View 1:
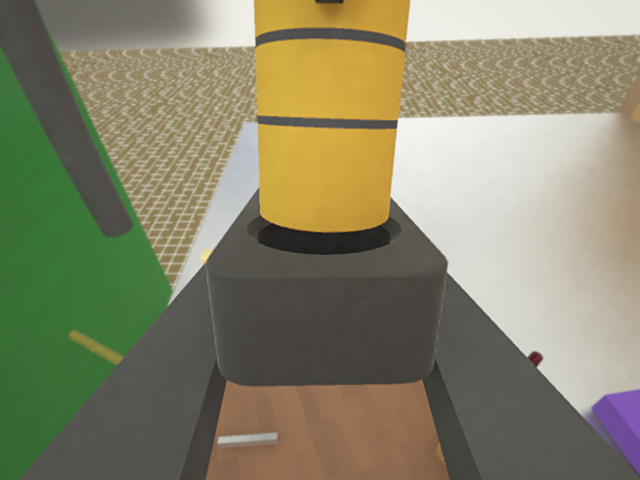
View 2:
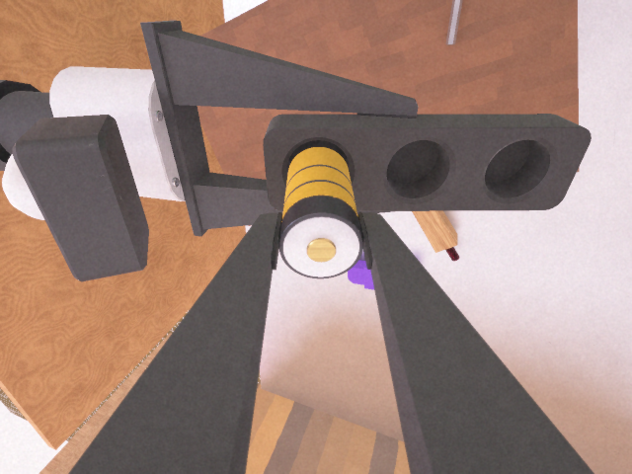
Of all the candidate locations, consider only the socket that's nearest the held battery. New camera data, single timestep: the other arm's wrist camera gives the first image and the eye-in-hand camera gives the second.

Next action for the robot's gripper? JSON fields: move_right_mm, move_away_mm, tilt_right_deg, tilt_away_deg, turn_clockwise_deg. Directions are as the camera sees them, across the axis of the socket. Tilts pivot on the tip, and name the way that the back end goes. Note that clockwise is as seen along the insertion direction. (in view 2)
{"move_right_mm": 0.0, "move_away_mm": 0.0, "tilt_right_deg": 0, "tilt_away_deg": -2, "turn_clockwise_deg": 0}
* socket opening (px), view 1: (324, 224)
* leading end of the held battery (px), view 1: (324, 212)
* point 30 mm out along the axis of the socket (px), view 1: (325, 64)
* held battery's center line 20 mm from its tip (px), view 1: (328, 108)
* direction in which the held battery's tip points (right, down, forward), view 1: [-0.03, 0.94, 0.34]
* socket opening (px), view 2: (318, 173)
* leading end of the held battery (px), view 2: (318, 175)
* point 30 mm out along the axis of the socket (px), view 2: (319, 207)
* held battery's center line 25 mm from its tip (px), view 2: (319, 206)
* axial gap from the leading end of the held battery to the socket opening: 3 mm
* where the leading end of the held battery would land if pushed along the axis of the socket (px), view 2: (318, 173)
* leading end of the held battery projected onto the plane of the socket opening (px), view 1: (324, 224)
